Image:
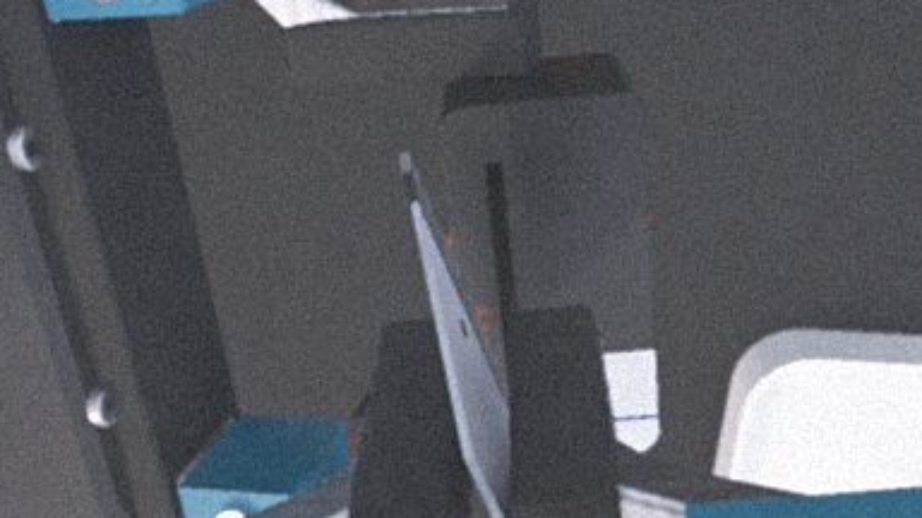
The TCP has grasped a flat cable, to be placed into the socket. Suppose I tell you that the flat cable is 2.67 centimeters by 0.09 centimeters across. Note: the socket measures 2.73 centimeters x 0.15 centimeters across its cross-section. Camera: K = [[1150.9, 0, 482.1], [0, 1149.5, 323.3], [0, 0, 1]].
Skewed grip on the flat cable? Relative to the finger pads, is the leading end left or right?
Left

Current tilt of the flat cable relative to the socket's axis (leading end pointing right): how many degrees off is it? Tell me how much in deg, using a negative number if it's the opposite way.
-9
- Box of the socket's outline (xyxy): [486, 163, 525, 400]
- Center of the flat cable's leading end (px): (453, 268)
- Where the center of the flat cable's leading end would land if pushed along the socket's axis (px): (455, 242)
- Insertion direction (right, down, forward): [0.01, -0.45, 0.89]

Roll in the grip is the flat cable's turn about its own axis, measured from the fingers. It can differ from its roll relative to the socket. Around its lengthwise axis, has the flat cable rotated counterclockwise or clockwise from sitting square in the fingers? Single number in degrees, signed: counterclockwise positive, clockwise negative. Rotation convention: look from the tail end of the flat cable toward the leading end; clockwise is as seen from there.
+13
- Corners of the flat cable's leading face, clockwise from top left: (399, 156), (409, 153), (500, 366), (492, 370)
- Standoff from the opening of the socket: 0.0067 m

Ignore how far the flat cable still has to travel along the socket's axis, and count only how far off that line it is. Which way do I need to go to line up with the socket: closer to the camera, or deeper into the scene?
Deeper into the scene.

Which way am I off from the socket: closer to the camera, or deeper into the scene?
Closer to the camera.

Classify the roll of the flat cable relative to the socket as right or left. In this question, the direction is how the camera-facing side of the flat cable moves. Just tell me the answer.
Left

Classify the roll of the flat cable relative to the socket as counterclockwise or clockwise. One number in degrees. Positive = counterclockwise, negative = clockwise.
+14

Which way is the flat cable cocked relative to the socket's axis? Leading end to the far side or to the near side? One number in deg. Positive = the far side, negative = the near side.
-6
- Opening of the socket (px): (506, 288)
